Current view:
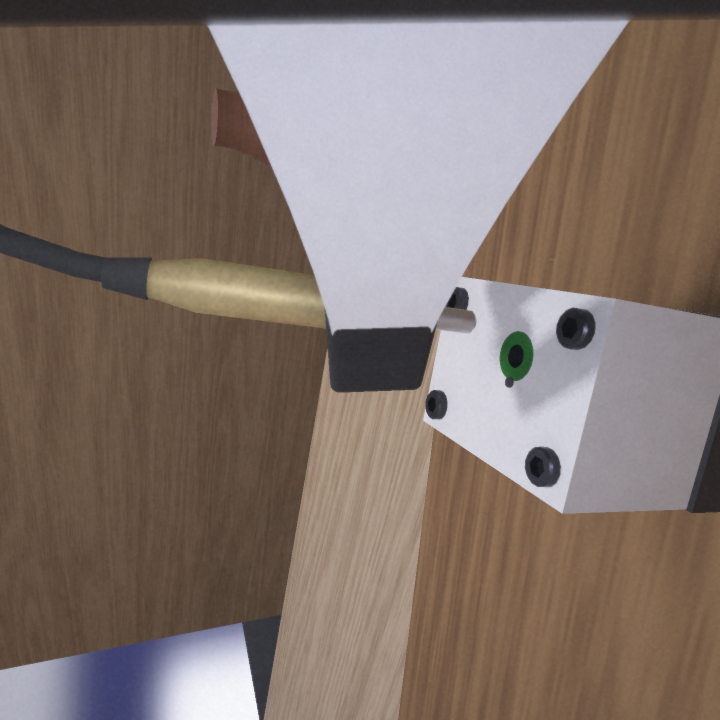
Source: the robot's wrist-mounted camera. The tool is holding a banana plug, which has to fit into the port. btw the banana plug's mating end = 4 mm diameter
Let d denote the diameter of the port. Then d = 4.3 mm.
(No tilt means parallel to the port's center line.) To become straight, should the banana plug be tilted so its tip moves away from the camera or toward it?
It should be tilted so its tip moves away from the camera.
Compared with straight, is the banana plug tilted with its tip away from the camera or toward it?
It's tilted with its tip toward the camera.
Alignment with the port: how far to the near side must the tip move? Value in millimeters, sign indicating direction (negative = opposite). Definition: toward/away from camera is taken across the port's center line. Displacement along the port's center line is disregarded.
0
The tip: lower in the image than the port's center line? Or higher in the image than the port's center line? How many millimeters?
higher, 5 mm
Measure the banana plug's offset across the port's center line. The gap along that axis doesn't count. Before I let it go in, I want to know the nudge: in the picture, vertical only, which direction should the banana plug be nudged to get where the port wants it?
Down
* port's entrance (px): [515, 356]
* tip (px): [472, 322]
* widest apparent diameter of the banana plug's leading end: 16 px
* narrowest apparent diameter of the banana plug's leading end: 8 px
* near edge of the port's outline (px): [523, 357]
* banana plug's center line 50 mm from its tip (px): [167, 281]
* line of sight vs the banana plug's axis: 63°
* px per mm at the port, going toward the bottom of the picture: 5.5
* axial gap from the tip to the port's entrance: 11 mm
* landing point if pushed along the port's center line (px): [521, 329]
